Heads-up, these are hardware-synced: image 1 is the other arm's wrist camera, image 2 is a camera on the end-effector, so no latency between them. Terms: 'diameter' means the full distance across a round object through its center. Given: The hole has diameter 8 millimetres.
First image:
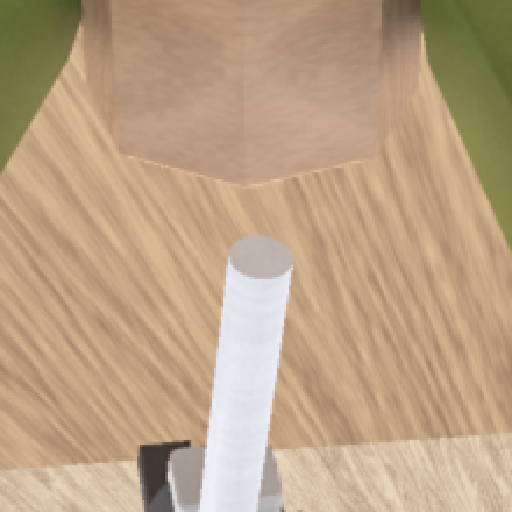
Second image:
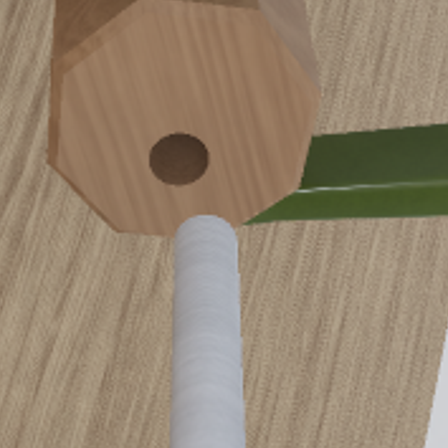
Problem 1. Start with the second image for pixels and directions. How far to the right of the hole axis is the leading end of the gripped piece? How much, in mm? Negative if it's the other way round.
2.5
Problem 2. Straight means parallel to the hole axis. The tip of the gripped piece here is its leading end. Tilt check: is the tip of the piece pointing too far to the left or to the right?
right
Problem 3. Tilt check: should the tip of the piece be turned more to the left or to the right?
left
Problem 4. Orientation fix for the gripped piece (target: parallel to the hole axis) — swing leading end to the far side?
No
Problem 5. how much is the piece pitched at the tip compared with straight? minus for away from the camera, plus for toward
-6°
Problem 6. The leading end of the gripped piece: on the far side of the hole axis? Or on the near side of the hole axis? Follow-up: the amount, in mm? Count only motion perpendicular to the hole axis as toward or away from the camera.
Near side, 3.0 mm
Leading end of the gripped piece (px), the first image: x=260, y=257
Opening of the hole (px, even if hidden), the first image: x=283, y=88
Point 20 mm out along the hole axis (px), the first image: x=282, y=230
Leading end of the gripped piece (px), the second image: x=205, y=242
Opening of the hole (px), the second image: x=179, y=159
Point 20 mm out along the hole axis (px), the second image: x=185, y=256
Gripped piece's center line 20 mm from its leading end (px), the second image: x=206, y=344
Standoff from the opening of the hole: 21.5 mm
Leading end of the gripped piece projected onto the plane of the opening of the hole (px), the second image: x=196, y=138
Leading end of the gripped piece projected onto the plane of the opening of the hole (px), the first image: x=260, y=103
